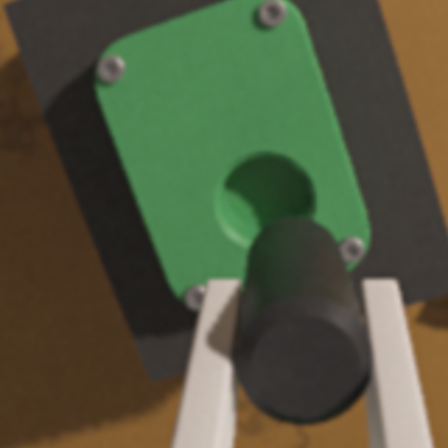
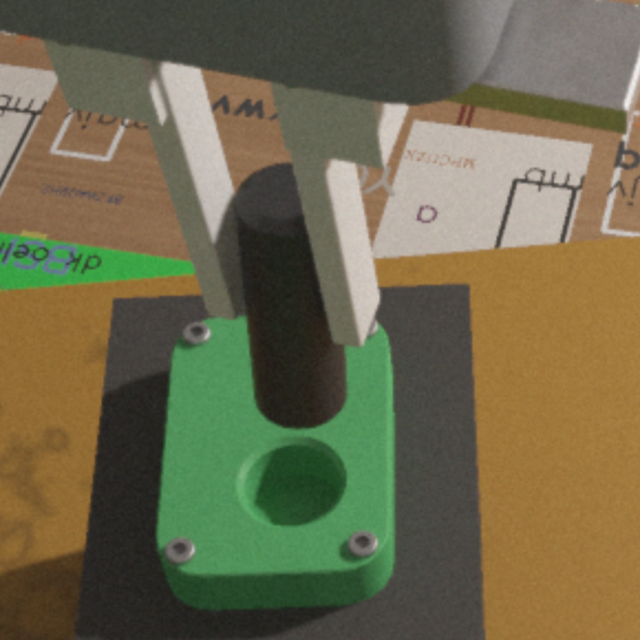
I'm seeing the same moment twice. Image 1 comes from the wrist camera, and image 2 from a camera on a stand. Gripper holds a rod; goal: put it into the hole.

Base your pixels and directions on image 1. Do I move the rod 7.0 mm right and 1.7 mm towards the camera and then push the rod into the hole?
No. That move goes the wrong way. Swing the rod's tail end 5° away from the camera, pivoting on its leading end. Move the rod 7.0 mm left and 1.7 mm towards the camera. Then push it straight in.
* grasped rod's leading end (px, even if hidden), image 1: (294, 261)
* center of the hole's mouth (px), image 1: (265, 202)
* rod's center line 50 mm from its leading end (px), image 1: (303, 352)
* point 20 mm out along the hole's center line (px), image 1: (261, 227)
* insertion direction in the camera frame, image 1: [0.02, -0.31, 0.95]
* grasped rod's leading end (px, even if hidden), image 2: (301, 400)
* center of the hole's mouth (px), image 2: (291, 481)
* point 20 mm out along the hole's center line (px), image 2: (280, 426)
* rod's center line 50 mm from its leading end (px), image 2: (288, 214)
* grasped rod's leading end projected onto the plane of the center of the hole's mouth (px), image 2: (318, 497)
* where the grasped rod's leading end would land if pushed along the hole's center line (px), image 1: (295, 211)
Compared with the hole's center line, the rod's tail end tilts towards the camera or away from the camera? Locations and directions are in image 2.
away
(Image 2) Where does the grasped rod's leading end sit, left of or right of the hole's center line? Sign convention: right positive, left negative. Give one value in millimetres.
4.9
